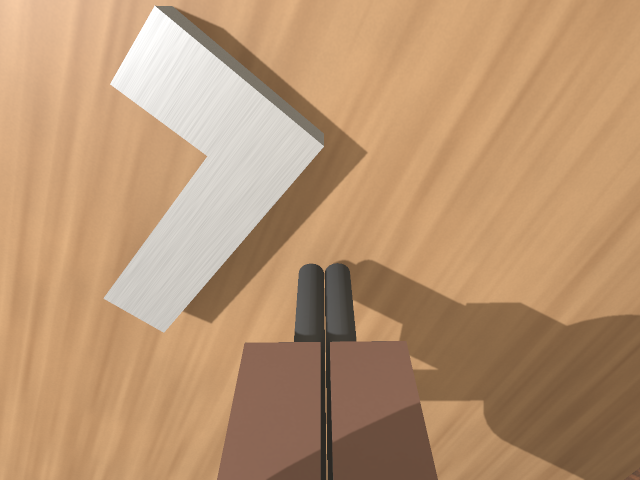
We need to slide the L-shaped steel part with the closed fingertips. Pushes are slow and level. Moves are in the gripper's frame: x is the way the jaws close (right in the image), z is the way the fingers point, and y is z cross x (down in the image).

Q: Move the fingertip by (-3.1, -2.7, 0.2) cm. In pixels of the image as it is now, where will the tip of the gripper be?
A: (219, 204)

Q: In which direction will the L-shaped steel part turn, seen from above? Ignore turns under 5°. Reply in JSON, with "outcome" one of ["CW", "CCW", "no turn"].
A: {"outcome": "no turn"}
